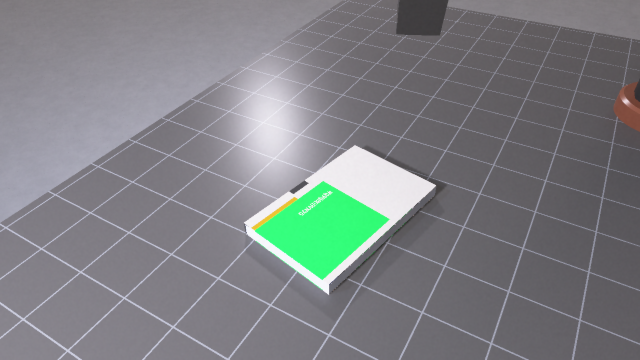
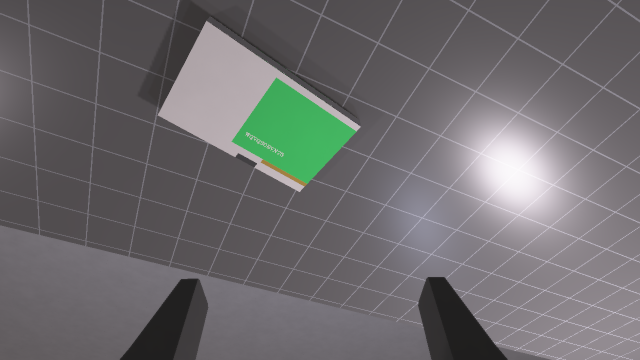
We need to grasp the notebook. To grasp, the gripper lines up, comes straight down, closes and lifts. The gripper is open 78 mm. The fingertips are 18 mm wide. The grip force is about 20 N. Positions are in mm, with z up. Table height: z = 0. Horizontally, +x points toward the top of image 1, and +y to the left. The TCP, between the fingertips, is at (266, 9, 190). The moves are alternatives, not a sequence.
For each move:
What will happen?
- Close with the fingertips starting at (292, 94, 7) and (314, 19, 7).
A finger hits the notebook on the way in.
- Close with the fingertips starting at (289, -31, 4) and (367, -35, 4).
It slips out as the fingers close.
